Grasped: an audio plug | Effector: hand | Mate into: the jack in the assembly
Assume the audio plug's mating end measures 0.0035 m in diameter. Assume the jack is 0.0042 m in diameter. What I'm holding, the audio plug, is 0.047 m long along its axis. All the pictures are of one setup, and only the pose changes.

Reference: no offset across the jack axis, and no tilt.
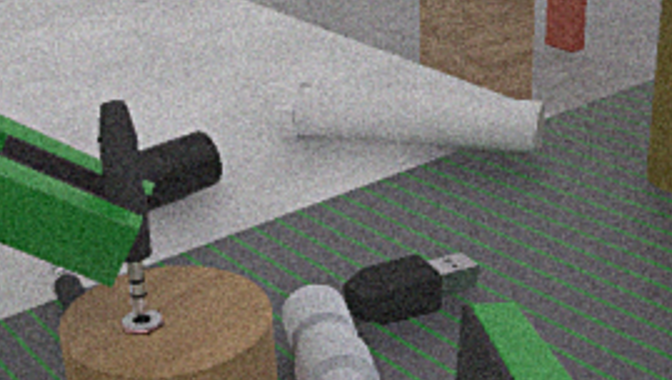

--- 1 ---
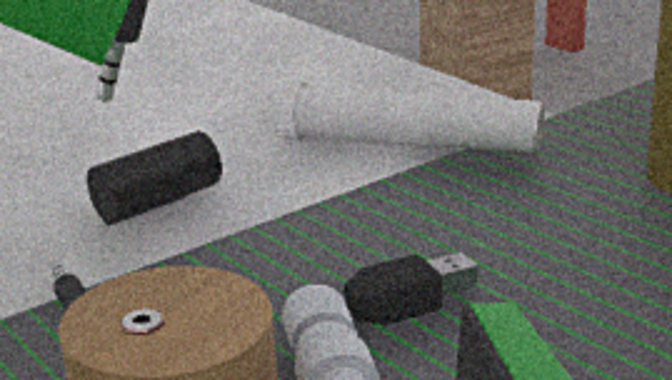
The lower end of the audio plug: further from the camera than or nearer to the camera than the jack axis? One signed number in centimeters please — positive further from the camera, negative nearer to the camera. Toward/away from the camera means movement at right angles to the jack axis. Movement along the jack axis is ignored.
-0.47
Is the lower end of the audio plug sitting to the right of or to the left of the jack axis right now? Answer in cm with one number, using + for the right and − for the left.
-0.17
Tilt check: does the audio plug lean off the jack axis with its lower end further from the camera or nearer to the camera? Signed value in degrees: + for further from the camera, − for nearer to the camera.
+10.7
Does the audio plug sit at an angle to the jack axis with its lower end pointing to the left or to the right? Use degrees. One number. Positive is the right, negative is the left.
-18.5
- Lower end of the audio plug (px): (103, 98)
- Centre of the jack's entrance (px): (142, 319)

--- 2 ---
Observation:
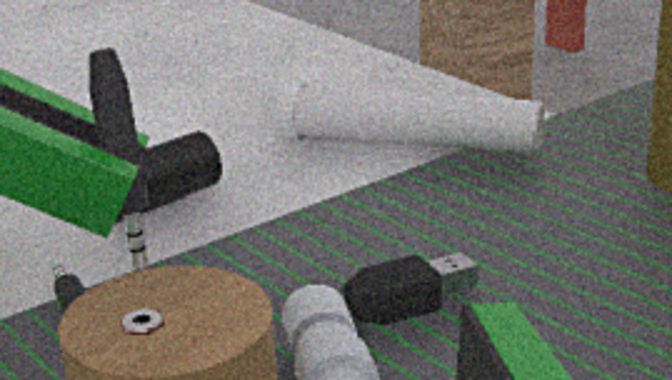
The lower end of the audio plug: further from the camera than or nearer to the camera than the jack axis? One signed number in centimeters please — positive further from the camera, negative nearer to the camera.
+0.18
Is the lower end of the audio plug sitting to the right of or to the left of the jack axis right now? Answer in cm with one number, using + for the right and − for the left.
+0.12
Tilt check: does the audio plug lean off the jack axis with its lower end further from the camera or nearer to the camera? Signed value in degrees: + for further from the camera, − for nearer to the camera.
-1.9
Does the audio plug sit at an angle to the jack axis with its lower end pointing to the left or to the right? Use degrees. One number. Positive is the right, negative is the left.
+2.3
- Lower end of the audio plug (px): (140, 267)
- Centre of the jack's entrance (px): (142, 319)

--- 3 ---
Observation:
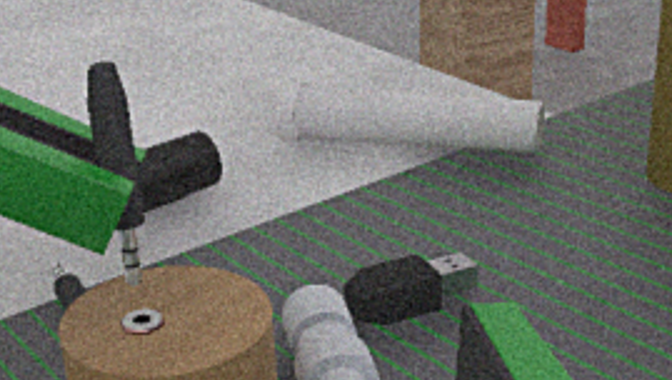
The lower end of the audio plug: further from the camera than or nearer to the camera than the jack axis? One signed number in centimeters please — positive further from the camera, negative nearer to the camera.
-0.29
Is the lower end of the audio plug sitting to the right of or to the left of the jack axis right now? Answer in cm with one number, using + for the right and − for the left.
-0.05
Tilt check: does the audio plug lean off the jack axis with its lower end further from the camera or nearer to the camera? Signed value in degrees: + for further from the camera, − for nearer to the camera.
-1.1
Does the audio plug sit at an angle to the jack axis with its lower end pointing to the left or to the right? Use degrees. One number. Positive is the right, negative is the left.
+0.9
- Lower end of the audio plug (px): (134, 282)
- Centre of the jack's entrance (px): (142, 319)

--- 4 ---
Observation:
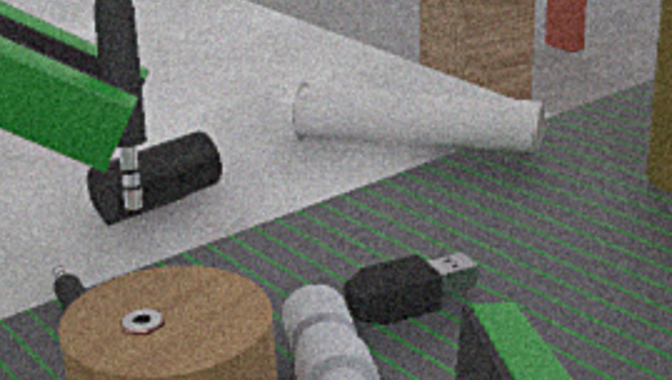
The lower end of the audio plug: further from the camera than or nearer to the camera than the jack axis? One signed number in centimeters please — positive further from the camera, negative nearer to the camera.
-0.03
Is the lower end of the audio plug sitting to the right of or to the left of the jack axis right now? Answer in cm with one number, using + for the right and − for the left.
+0.14
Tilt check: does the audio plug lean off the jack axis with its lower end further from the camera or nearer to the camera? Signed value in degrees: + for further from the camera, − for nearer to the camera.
-5.2
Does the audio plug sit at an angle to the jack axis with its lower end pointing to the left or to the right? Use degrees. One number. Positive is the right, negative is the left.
-1.7
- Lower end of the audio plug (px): (133, 208)
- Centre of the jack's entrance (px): (142, 319)

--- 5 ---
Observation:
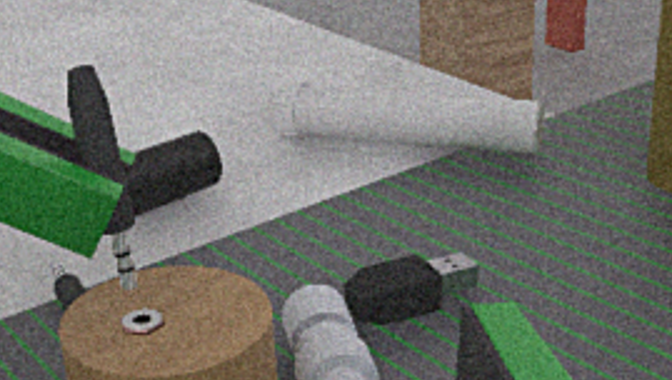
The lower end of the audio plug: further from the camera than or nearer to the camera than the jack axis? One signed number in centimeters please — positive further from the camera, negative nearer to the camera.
-0.47
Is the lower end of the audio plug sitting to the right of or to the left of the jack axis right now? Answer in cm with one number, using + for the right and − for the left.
-0.16
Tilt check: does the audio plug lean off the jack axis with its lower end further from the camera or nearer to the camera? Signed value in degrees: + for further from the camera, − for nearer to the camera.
-2.9
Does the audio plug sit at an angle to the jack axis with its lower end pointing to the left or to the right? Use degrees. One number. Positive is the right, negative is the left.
+4.5
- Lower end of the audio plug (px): (130, 287)
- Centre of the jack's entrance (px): (142, 319)

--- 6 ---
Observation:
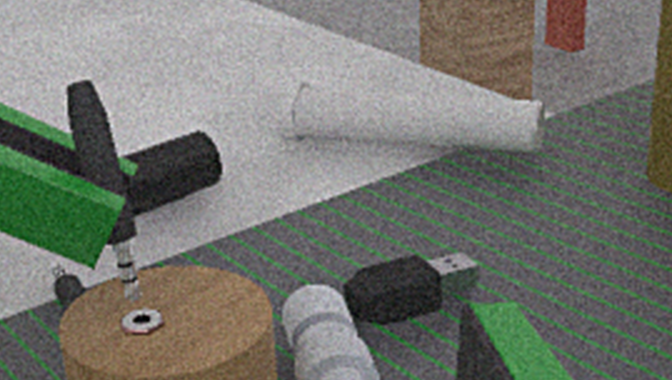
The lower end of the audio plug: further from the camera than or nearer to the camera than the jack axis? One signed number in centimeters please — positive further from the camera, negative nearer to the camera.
-0.10
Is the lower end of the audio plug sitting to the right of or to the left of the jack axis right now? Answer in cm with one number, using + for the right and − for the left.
-0.10
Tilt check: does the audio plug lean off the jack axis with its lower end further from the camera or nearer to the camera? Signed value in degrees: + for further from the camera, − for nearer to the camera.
-8.2
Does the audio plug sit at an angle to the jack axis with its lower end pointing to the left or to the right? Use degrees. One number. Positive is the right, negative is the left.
+6.2
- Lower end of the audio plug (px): (134, 298)
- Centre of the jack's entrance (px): (142, 319)

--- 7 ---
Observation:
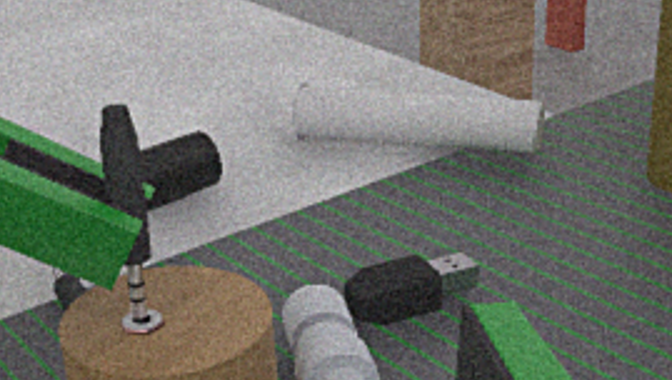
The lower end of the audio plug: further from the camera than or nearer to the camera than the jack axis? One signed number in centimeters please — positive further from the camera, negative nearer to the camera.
+0.10
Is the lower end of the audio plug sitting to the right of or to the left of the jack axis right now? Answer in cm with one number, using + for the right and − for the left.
-0.03
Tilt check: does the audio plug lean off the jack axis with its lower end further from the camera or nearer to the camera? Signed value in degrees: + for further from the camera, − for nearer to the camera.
-2.4
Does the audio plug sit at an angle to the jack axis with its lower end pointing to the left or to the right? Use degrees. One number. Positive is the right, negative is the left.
-0.7
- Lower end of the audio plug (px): (140, 316)
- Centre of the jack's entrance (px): (142, 319)
